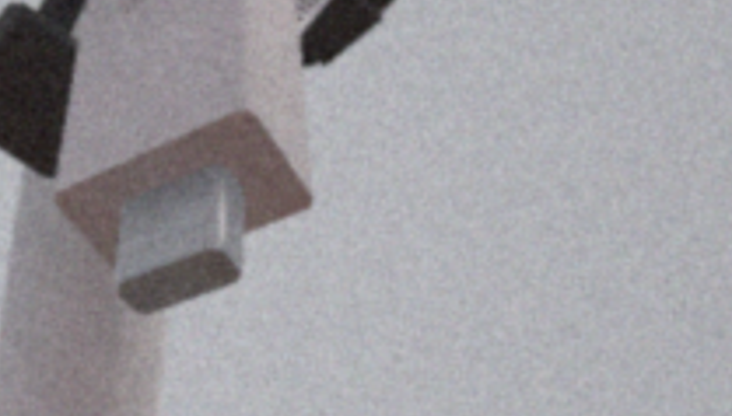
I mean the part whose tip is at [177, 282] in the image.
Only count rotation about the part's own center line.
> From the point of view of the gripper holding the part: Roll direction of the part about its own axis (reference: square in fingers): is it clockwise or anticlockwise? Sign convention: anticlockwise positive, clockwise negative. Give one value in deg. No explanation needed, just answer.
+18
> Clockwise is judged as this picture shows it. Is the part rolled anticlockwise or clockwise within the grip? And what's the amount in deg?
18° clockwise
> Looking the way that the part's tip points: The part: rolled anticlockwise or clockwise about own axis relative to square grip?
anticlockwise
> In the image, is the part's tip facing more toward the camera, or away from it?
toward
